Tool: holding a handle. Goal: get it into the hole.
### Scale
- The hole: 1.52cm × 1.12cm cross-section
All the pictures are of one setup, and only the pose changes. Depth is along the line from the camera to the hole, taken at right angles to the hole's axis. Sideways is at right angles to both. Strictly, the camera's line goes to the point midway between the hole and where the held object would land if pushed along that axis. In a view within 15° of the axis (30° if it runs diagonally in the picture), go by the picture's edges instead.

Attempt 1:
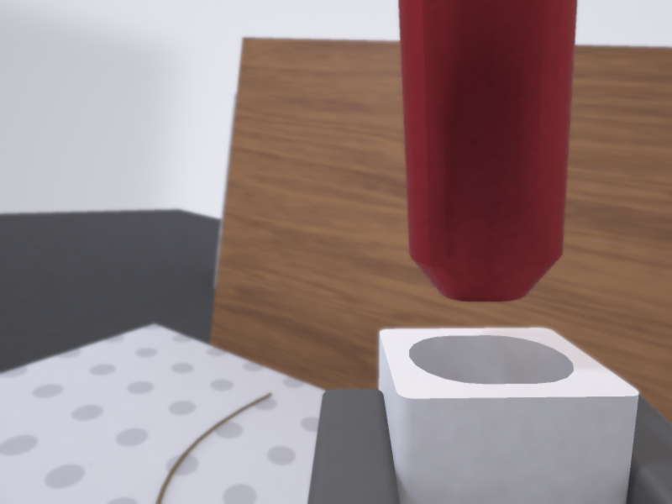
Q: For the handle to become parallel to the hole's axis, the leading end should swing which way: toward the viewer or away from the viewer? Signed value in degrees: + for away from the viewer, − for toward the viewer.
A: -8

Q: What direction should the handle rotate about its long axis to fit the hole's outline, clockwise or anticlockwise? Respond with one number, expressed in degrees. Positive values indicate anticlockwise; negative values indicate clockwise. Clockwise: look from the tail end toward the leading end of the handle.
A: 12

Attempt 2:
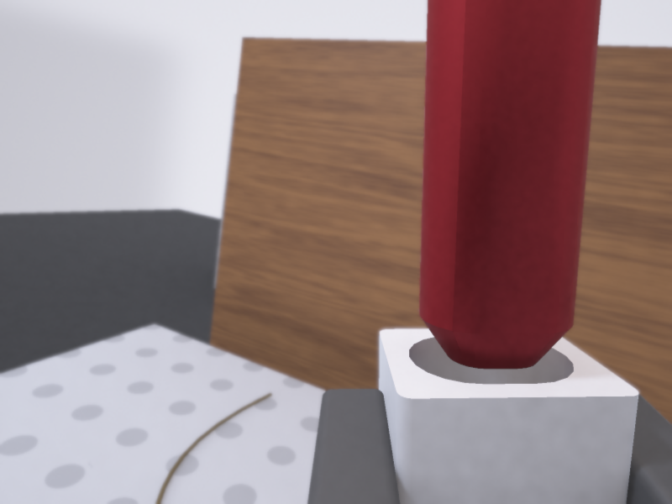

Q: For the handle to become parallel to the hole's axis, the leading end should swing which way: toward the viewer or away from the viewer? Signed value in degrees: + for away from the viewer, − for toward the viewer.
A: 0

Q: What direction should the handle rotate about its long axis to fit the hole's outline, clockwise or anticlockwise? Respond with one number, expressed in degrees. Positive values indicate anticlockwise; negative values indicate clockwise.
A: 0

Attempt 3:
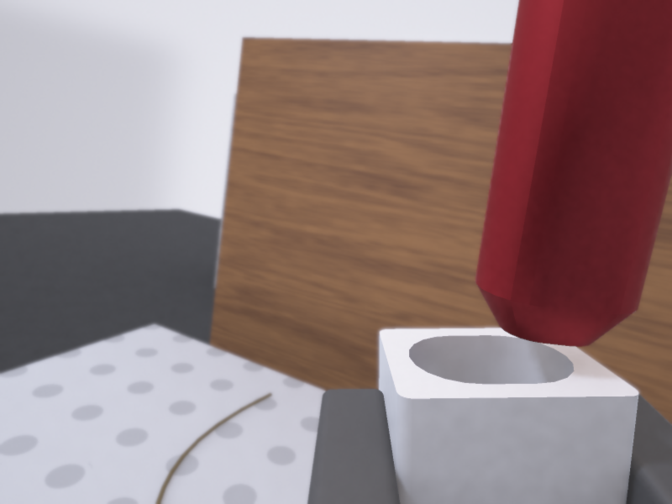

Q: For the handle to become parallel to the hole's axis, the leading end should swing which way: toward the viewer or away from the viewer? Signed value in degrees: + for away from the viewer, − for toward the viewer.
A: -2

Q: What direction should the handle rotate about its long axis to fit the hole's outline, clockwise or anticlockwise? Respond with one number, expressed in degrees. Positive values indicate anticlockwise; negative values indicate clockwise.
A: 6

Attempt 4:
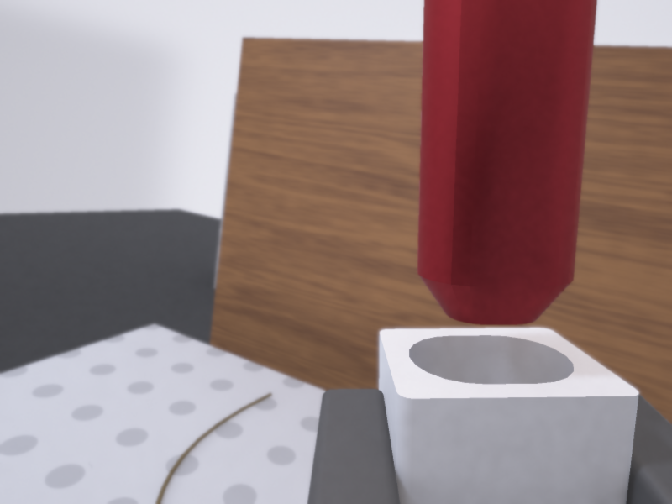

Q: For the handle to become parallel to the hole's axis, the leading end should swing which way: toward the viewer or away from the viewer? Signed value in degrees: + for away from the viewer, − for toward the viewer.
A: 0

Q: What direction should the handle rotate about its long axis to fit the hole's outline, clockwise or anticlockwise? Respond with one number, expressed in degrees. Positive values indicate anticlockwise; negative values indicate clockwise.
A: 0

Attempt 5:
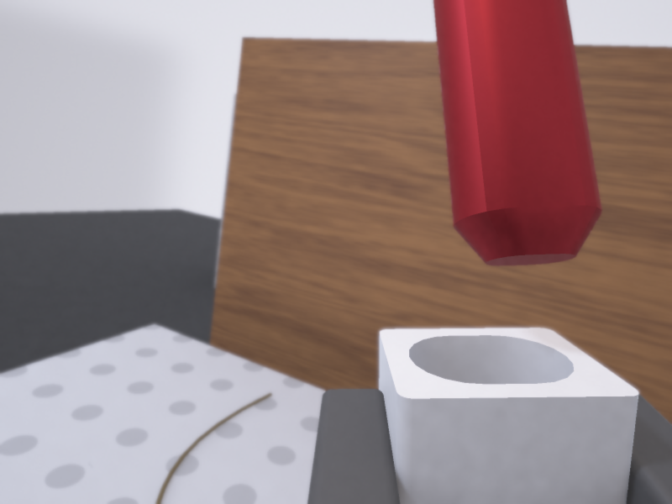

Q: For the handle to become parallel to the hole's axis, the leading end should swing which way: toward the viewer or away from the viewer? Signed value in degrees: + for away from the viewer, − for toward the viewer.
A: 20

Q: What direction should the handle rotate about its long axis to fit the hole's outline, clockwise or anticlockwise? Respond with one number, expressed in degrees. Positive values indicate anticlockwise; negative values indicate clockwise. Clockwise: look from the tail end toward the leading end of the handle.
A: 2

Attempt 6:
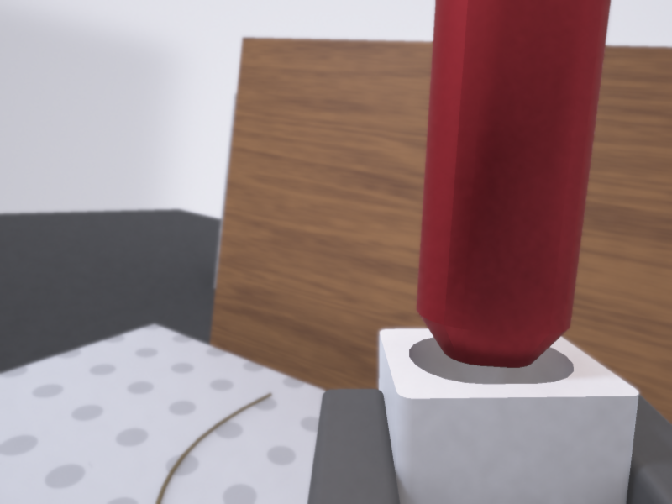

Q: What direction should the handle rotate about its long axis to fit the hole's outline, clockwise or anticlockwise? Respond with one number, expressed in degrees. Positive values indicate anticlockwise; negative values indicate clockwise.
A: 5

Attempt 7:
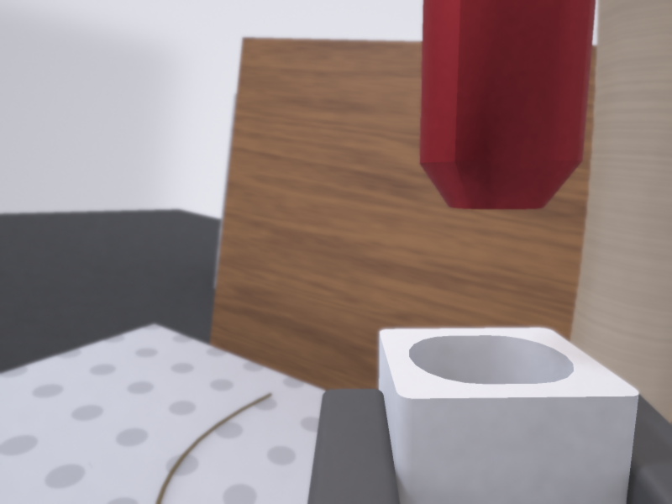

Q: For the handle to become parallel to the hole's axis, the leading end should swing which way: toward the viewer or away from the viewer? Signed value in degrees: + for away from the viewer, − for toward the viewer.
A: 0

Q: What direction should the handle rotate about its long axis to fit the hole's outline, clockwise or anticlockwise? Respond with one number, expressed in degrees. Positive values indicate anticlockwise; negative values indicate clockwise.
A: 0

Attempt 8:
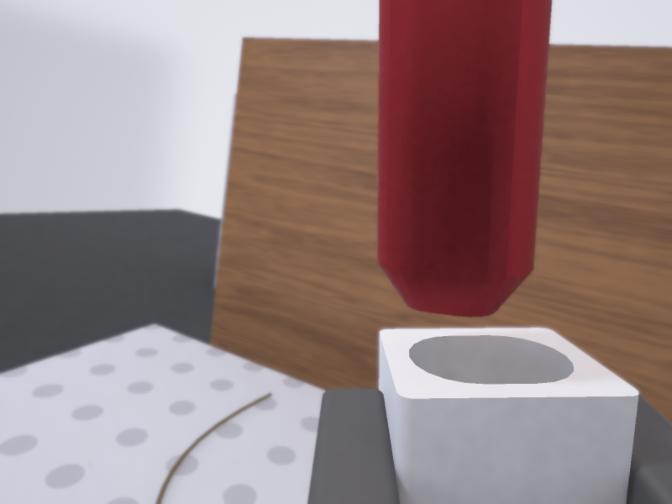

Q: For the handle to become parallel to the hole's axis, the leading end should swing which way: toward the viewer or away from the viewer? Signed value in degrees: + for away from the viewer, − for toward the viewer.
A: 0

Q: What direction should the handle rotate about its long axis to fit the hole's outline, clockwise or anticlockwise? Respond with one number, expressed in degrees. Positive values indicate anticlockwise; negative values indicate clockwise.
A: 25
